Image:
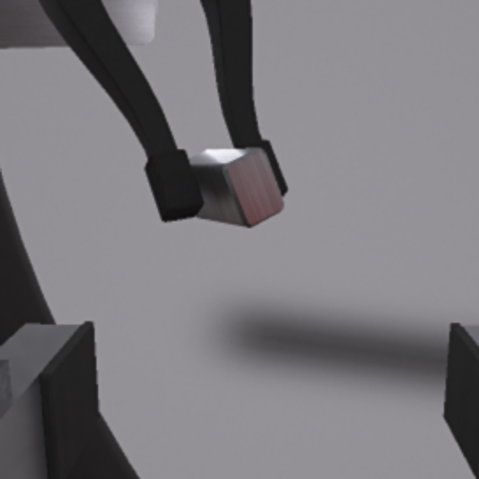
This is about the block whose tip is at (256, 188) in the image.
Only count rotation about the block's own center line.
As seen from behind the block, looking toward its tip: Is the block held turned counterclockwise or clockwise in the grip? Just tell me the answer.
clockwise
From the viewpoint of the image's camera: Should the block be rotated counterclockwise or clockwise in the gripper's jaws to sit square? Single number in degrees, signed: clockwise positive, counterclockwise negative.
17
